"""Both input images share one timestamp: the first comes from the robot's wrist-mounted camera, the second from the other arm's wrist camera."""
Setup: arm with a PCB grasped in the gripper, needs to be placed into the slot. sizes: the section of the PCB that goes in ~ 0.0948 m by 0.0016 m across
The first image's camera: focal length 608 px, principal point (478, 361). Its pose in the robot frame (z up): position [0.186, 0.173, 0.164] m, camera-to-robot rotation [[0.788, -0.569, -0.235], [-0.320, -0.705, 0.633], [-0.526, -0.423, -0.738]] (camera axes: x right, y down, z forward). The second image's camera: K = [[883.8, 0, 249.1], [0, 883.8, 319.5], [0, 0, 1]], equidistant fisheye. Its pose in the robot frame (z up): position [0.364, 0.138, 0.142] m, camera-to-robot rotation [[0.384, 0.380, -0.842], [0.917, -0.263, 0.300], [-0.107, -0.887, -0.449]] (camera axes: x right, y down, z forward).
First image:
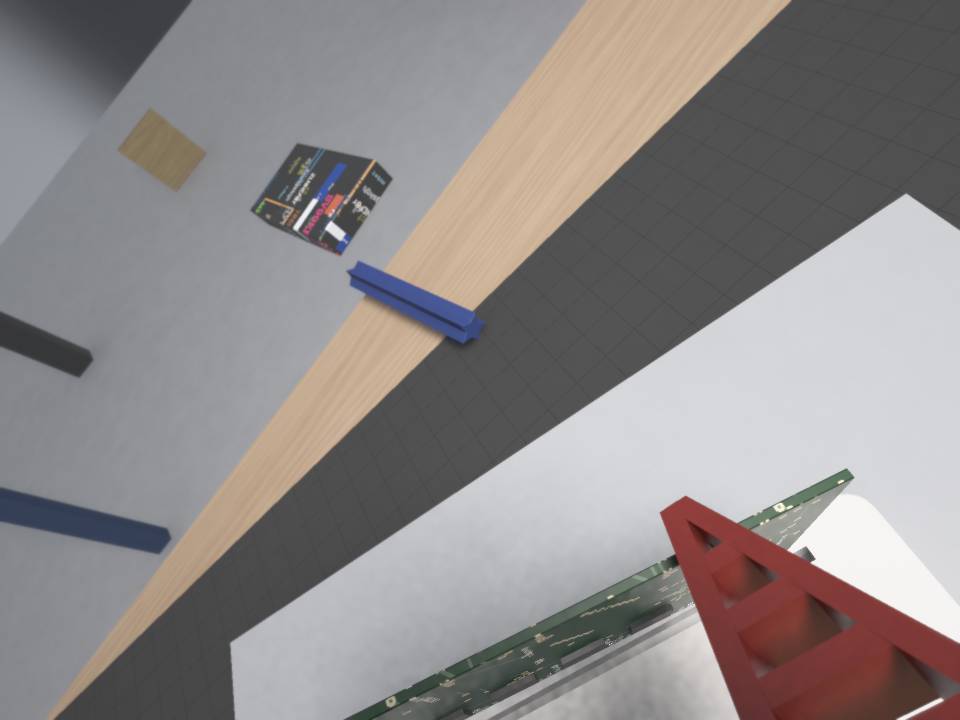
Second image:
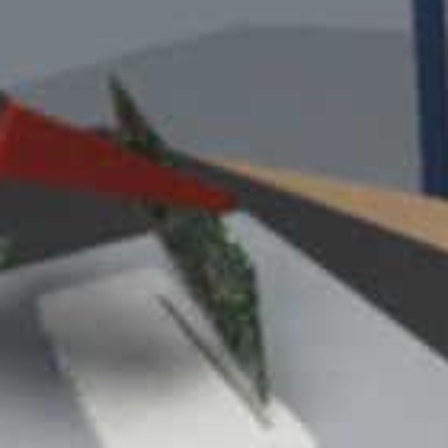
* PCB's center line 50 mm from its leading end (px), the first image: (550, 623)
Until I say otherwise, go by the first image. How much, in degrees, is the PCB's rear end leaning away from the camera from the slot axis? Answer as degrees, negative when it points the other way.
-20
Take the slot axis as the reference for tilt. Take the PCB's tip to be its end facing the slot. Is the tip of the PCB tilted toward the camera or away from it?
away
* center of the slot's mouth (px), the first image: (616, 657)
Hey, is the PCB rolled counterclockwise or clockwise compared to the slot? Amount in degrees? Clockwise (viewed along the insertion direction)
counterclockwise, 2°
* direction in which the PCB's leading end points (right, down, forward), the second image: [0.07, 0.67, 0.74]
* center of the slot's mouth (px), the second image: (205, 351)
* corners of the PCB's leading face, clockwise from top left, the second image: (136, 208), (140, 206), (264, 398), (258, 401)
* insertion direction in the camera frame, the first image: [0.53, 0.42, 0.74]
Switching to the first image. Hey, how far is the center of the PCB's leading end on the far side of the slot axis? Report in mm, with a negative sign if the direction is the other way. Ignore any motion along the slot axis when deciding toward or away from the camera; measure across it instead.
3
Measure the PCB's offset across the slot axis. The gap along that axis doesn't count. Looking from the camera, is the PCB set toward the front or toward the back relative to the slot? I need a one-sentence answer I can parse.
It is set toward the back.
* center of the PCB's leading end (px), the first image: (572, 660)
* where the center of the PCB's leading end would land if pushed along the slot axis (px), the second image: (201, 347)
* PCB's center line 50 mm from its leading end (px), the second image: (170, 156)
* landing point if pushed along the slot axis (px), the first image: (605, 665)
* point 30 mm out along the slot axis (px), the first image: (560, 647)
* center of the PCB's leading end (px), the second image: (192, 292)
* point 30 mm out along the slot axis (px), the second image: (192, 259)
